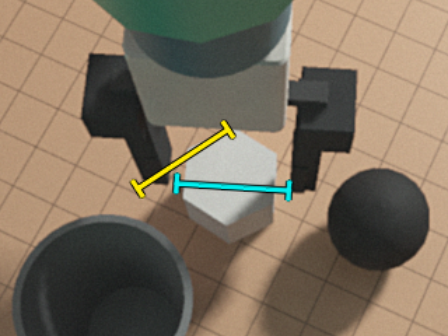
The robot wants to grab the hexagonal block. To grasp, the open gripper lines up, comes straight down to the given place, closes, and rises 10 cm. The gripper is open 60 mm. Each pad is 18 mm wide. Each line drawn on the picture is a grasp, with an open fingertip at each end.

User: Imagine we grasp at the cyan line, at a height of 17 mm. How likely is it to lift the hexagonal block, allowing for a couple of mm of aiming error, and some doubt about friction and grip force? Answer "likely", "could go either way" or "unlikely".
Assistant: likely
